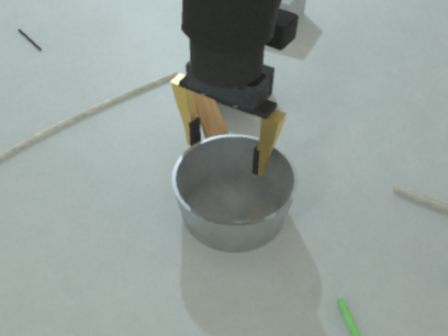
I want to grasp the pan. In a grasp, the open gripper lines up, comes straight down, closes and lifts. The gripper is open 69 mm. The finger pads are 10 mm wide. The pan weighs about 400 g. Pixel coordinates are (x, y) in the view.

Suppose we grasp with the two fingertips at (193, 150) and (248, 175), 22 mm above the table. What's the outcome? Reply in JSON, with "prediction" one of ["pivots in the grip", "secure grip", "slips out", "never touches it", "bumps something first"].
{"prediction": "pivots in the grip"}
